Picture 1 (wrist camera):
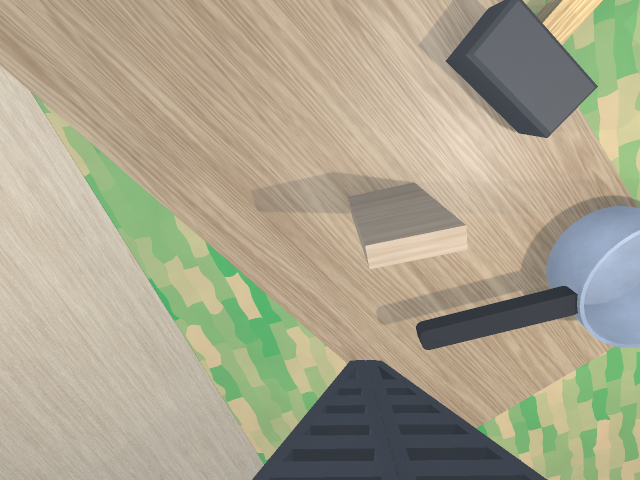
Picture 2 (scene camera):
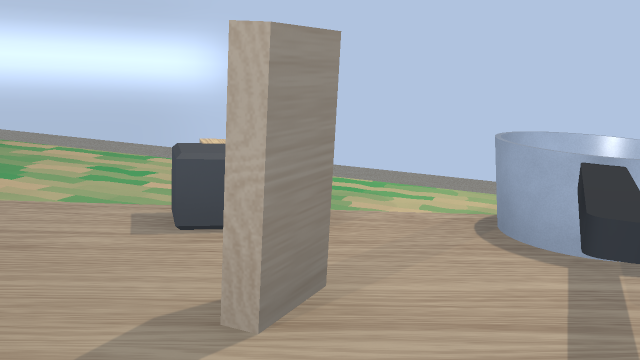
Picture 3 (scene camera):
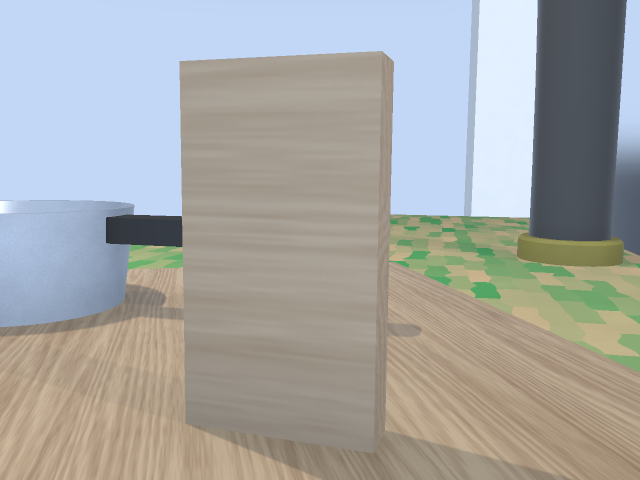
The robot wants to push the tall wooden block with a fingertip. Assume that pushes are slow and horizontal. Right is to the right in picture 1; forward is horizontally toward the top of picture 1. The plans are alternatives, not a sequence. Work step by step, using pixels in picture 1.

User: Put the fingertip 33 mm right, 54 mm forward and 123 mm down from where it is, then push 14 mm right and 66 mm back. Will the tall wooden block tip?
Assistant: Center of mass: [396, 218]
Path: [396, 146] to [409, 247]
The push is 88 mm up, and the edge of the base is 8 mm past the center of mass.
Tipping takes table friction over about 0.1, and most tables have more.
Answer: Yes

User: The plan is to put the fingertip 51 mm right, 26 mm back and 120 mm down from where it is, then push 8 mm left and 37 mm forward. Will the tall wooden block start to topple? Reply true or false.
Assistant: Center of mass: [396, 218]
Path: [412, 268] to [406, 218]
The push is 91 mm up, and the edge of the base is 8 mm past the center of mass.
Tipping takes table friction over about 0.1, and most tables have more.
Answer: true
